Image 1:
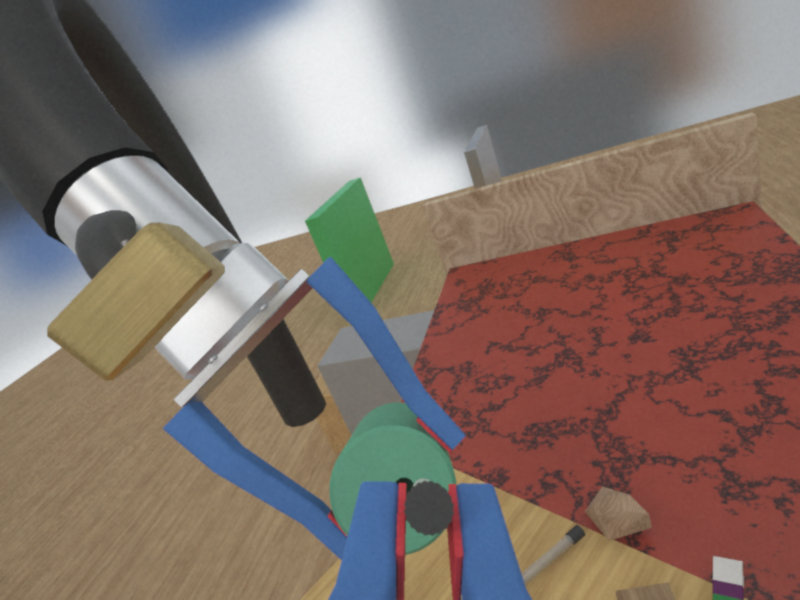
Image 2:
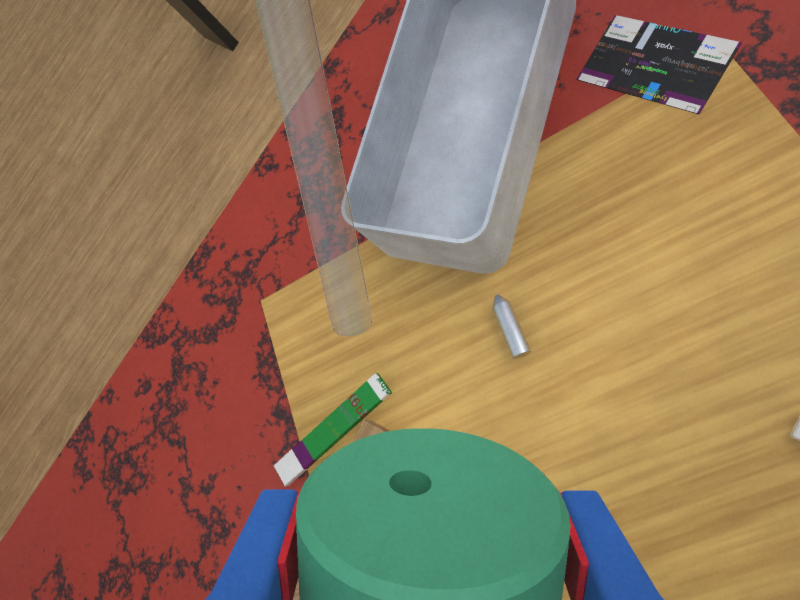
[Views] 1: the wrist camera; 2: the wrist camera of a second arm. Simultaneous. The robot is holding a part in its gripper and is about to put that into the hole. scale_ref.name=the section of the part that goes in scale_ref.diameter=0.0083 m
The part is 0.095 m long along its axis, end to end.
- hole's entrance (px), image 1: [404, 488]
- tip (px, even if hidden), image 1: [423, 489]
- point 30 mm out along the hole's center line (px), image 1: [403, 510]
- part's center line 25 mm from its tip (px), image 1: [424, 492]
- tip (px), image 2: [353, 327]
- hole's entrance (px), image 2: [410, 482]
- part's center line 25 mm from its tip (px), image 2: [327, 206]
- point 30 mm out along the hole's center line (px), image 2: [413, 355]
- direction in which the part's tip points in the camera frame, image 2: [0.15, 0.90, 0.42]
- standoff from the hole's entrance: 36.2 mm
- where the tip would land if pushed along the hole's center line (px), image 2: [354, 483]
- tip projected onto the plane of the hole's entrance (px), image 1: [421, 466]

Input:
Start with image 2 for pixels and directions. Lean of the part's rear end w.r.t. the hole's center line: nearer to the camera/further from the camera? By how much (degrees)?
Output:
9° nearer

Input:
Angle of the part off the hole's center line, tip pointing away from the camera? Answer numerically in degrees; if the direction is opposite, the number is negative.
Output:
9

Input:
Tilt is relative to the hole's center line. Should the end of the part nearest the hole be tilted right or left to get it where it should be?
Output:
left

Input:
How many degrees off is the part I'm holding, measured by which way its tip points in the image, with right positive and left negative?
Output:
10°

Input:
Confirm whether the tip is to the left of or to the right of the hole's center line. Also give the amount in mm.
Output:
12.4 mm left

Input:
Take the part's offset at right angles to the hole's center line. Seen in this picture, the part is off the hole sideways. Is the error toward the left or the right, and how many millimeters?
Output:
Toward the left, 12.4 mm
